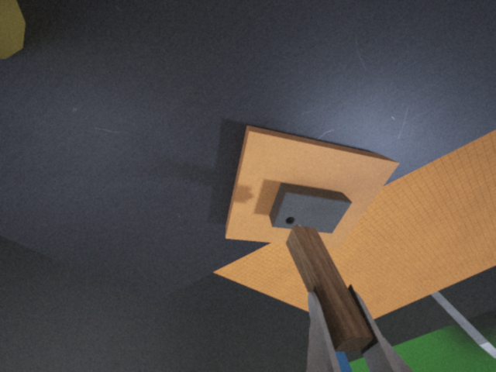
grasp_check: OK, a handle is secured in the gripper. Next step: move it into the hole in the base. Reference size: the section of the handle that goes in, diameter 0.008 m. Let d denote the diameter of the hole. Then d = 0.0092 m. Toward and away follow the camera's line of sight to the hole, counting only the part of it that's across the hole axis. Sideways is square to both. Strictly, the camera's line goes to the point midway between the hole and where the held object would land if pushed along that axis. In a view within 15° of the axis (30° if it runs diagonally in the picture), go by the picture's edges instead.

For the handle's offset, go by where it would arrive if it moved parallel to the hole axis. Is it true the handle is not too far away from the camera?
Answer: Yes

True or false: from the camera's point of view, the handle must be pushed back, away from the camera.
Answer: True

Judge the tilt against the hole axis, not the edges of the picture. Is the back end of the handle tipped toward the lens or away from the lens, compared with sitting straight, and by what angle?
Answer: Toward the lens, 4.1°

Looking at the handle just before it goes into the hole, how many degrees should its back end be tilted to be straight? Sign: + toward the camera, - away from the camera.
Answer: -4.1°

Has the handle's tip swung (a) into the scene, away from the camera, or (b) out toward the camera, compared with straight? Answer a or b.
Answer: a
